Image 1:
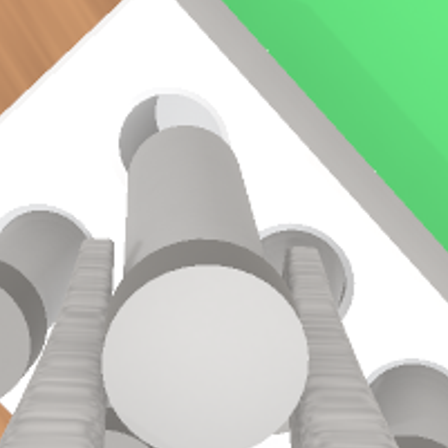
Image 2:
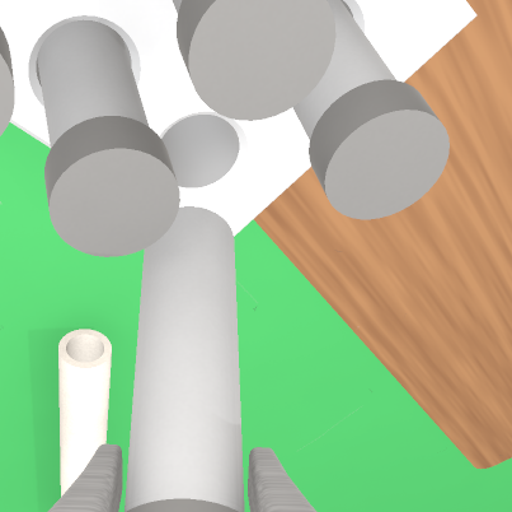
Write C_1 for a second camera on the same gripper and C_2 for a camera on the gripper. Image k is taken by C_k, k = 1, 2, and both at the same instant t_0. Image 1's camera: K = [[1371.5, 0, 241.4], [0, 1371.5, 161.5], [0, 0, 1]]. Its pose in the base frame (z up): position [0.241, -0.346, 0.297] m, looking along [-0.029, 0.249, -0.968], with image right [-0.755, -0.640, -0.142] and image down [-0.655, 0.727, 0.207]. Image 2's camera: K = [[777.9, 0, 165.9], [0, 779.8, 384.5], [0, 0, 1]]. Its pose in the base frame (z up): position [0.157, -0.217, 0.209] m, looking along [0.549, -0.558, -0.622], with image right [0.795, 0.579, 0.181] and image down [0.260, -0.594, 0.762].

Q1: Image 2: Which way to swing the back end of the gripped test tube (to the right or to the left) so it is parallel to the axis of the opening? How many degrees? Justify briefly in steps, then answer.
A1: Tip at [189, 239]
50 mm back along its center line: [185, 441]
If it were straight, that would be at [251, 440]
The difference has a component of 61.6 px to the left
At about 6.21 px/mm, that's 61.6 / 6.21 = 9.9 mm
Its back end leans asin(9.9 / 50) = 11° that way, so its tip points to the right
=> right, 11°

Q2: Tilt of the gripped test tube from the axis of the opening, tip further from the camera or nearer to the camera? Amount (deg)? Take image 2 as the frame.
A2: further, 4°
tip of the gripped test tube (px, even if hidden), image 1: [184, 179]
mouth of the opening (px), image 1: [169, 147]
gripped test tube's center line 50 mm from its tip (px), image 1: [196, 281]
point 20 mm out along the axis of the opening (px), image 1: [145, 172]
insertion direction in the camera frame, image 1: [0.14, -0.21, 0.97]
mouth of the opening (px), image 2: [199, 156]
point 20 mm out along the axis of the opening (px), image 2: [219, 213]
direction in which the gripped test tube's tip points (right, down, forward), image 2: [0.03, -0.76, 0.64]
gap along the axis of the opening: 25.9 mm
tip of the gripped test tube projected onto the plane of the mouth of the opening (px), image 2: [166, 164]
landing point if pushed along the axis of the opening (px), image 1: [211, 147]

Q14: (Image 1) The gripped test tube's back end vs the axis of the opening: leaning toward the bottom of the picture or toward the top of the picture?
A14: down

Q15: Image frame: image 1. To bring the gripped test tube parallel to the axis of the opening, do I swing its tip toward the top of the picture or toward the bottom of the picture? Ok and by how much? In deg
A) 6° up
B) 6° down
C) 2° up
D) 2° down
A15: D
